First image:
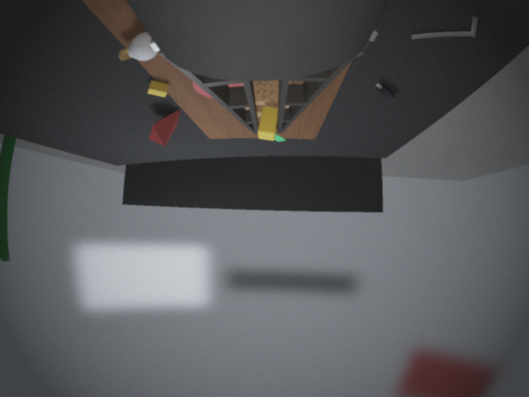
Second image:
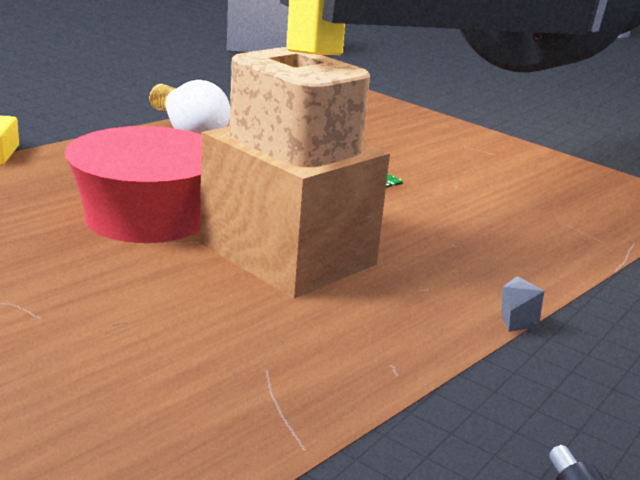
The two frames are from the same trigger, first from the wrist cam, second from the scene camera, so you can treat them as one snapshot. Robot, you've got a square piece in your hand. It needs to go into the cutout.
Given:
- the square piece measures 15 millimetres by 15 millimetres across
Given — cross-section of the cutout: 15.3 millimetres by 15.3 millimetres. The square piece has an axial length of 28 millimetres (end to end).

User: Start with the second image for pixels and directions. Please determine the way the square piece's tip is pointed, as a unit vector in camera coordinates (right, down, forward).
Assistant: [-0.08, 0.96, 0.26]
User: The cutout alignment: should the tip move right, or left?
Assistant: Left
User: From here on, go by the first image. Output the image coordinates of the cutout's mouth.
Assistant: (264, 108)
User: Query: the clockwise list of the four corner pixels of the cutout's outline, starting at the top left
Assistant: (255, 104), (272, 105), (272, 112), (257, 112)
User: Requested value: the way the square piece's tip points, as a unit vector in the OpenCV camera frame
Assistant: [0.16, -0.97, 0.19]
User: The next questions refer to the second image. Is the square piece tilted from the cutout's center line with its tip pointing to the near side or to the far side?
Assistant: Near side
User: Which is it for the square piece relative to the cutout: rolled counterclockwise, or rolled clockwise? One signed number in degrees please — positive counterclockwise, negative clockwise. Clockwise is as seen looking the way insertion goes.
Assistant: 0.0
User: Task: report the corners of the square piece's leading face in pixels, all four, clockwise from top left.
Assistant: (288, 51), (314, 51), (340, 55), (314, 54)
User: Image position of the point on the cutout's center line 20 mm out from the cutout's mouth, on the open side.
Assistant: (299, 3)
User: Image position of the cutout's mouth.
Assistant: (296, 60)
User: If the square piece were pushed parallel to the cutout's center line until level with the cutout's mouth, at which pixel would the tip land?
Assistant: (313, 63)
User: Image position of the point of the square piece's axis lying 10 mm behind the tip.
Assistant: (316, 24)
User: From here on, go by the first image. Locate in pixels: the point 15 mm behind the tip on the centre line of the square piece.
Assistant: (268, 124)
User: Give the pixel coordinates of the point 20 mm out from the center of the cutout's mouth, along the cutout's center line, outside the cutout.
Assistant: (263, 127)
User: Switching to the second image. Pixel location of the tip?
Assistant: (314, 53)
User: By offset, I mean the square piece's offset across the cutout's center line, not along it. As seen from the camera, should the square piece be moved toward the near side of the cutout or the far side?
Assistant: far
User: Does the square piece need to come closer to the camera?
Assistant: No.
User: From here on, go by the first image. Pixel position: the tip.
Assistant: (271, 110)
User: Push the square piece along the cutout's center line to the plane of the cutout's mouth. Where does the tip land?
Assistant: (271, 107)
